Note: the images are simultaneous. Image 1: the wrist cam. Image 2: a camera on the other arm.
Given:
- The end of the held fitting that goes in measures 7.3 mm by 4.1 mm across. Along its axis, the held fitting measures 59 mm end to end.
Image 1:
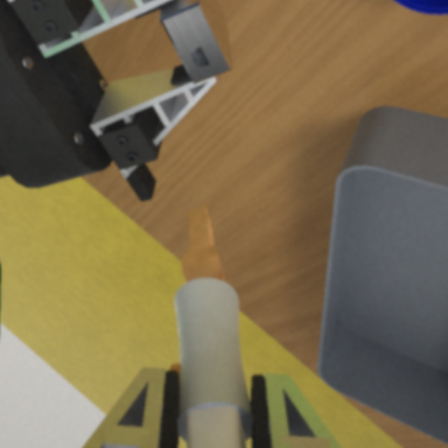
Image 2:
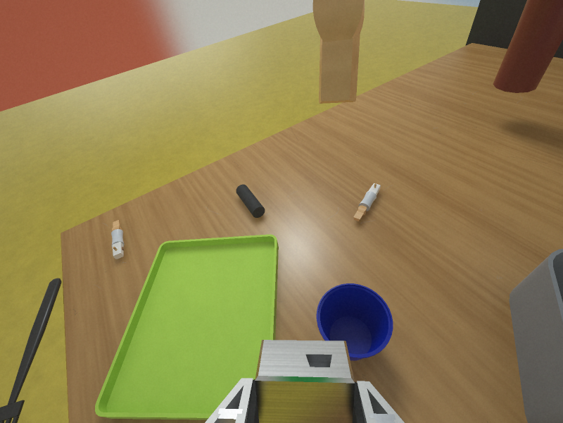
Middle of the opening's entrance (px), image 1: (199, 58)
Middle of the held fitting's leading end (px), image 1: (199, 218)
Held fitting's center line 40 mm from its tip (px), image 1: (215, 418)
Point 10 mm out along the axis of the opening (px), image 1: (199, 73)
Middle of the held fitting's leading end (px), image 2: (336, 101)
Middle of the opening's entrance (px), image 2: (319, 360)
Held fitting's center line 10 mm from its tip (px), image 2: (338, 42)
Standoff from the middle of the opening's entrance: 67.3 mm
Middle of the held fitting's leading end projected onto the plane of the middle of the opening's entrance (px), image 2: (330, 366)
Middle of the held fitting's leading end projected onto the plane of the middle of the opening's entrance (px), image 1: (197, 67)

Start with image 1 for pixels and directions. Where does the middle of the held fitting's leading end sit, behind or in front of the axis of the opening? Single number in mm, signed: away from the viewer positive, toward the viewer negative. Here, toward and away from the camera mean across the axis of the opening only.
3.4

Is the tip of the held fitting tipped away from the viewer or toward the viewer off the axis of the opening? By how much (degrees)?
0°

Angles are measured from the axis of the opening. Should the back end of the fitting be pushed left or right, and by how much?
Left, 3°

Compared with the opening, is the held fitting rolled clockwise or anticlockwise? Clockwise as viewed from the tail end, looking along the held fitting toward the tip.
Clockwise

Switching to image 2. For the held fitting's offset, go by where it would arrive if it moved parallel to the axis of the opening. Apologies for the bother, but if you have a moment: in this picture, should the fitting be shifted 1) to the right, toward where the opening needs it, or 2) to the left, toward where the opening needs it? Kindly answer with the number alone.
2

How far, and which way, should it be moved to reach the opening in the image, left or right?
3.0 mm left
